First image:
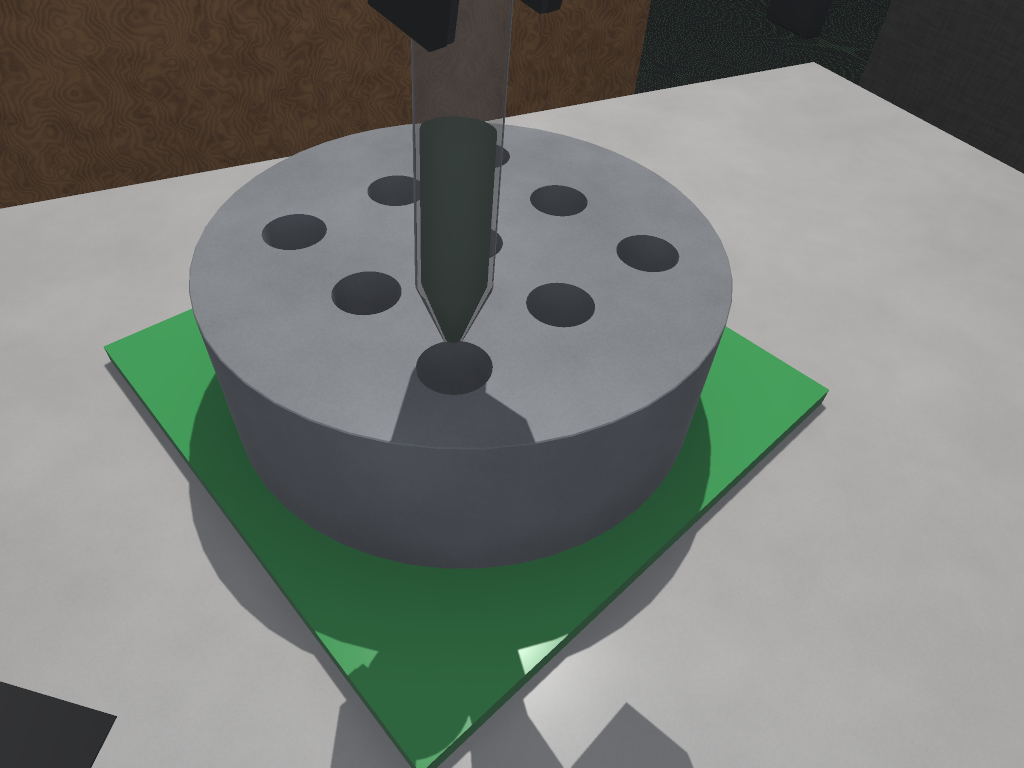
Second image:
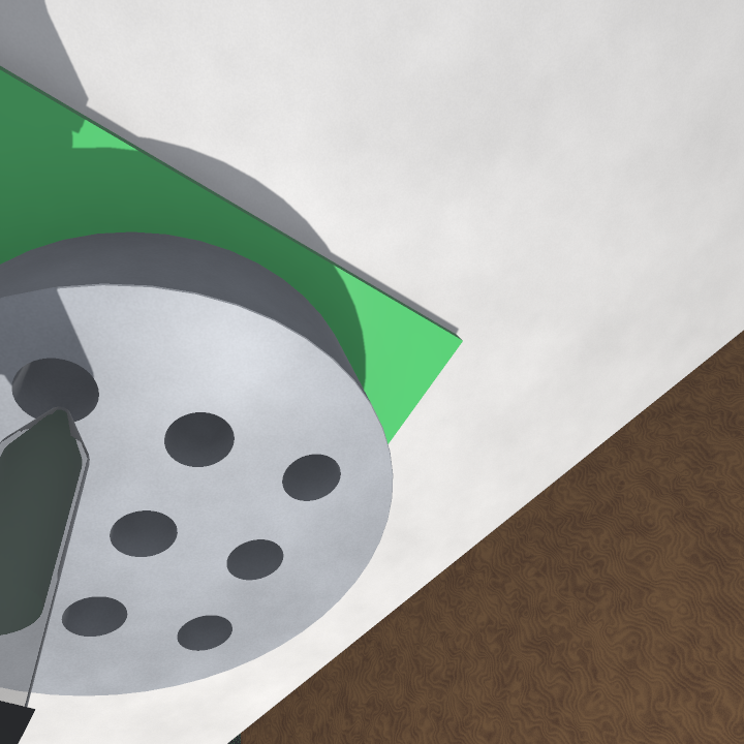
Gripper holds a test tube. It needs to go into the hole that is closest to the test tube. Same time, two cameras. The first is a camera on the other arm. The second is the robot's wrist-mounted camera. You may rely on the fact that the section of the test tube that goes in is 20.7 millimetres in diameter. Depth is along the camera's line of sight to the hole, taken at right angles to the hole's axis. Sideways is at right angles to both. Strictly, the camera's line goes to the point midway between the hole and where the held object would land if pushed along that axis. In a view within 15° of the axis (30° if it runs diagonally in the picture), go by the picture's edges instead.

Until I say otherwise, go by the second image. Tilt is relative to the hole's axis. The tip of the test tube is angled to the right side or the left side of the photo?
It is angled to the left side.
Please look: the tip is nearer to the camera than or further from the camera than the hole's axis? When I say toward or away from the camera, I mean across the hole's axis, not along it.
further
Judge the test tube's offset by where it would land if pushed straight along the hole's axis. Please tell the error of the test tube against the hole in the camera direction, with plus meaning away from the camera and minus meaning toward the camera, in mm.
+2.2 mm
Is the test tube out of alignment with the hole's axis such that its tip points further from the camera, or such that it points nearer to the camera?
nearer
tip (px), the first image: x=452, y=340
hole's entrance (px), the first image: x=454, y=366
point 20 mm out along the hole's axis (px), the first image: x=453, y=313
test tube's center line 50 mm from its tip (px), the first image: x=457, y=170
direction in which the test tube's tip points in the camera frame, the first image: [-0.08, 0.76, 0.64]
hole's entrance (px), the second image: x=56, y=392
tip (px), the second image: x=60, y=413
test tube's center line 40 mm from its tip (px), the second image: x=19, y=527
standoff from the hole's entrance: 6.6 mm
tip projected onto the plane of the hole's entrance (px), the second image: x=65, y=402
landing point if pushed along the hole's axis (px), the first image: x=453, y=357
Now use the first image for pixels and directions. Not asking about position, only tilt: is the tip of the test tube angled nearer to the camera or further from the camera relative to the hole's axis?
nearer
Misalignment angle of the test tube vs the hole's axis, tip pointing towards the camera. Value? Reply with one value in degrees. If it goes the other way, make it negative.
+6
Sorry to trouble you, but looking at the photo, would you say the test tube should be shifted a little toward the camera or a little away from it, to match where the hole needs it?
toward
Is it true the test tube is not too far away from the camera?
No
